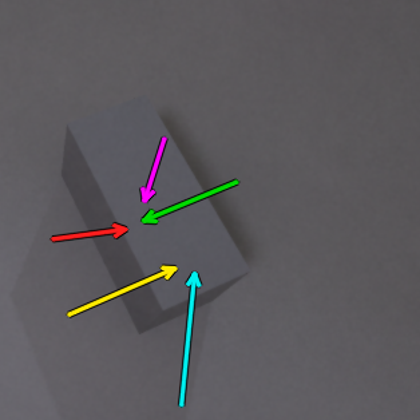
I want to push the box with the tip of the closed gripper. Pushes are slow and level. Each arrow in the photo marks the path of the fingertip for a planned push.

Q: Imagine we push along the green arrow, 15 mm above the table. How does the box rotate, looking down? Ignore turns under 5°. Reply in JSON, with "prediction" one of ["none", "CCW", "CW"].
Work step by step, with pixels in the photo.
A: The push goes from (236, 182) to (144, 220).
In the photo, it goes mostly left.
The center of mass is at (142, 216). Projected to the push's height, it's at (139, 222).
The push's line passes through the center of mass.
Pushing left, through the center of mass, slides it with almost no turn.
Answer: {"prediction": "none"}
